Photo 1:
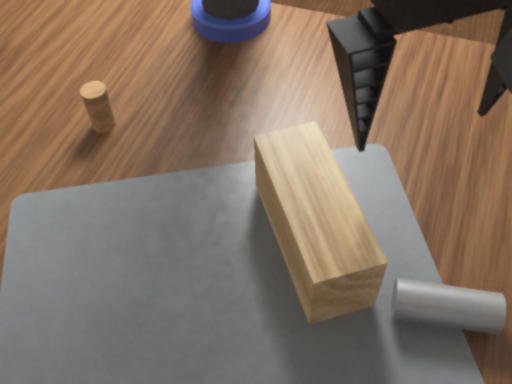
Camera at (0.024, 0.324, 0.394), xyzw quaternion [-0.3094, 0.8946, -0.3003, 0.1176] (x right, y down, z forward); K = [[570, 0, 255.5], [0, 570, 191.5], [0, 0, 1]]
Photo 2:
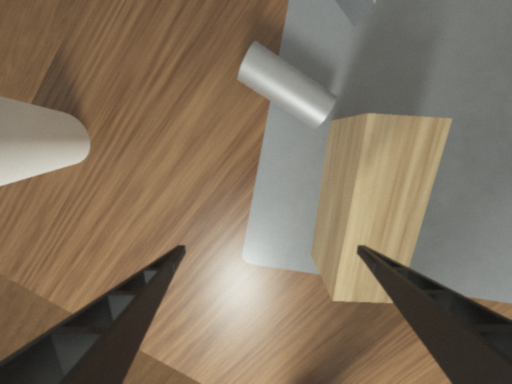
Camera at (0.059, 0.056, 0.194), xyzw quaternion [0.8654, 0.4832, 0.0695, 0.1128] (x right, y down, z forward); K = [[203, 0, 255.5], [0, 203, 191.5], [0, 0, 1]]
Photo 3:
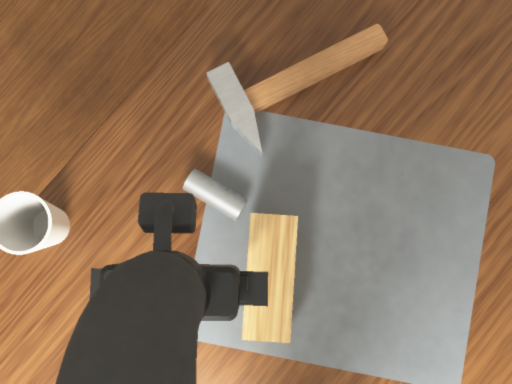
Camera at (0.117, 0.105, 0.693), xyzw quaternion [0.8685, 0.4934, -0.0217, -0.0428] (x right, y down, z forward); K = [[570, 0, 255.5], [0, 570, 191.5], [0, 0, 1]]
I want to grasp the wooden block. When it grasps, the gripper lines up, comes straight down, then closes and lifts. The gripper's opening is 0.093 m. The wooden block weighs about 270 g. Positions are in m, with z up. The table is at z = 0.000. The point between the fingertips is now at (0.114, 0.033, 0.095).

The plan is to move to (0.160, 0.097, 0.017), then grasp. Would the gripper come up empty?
No.
